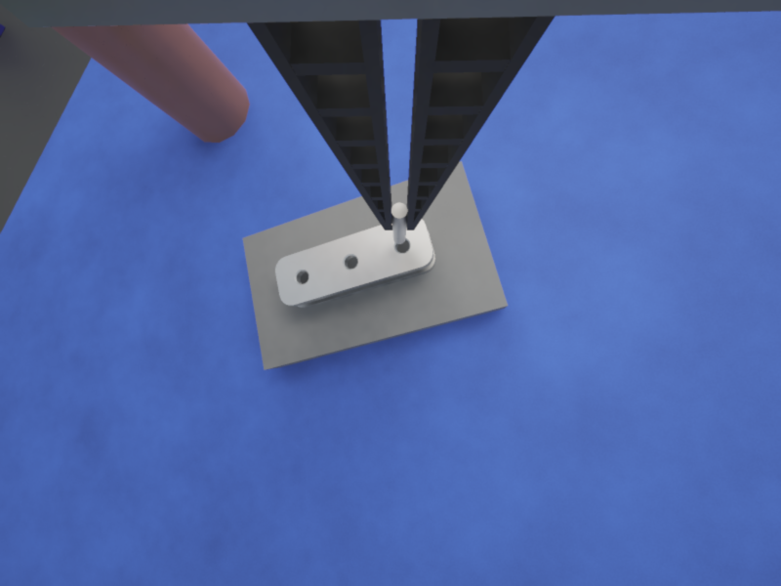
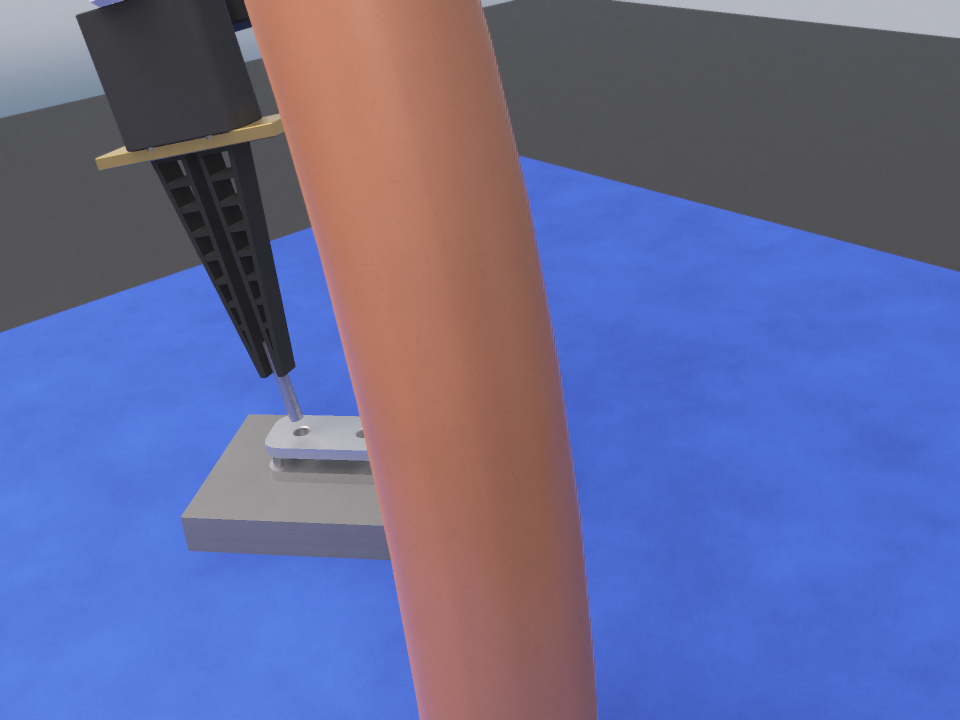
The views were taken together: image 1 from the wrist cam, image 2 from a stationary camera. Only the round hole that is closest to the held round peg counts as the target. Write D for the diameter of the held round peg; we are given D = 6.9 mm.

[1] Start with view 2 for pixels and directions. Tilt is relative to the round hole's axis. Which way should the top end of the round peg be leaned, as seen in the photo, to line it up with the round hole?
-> Right
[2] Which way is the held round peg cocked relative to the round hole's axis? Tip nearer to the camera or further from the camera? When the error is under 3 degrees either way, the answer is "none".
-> nearer
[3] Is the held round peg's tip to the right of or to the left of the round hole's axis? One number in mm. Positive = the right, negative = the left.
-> -1.2
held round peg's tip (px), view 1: (399, 238)
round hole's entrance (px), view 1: (402, 245)
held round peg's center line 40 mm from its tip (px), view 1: (399, 212)
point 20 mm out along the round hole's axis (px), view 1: (394, 235)
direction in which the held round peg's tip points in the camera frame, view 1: [0.02, 0.13, 0.99]
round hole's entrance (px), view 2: (301, 431)
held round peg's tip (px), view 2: (296, 418)
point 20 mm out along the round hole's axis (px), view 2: (295, 396)
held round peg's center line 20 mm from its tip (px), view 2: (284, 382)
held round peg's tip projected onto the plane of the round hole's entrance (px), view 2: (299, 432)
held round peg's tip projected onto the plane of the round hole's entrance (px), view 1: (402, 242)
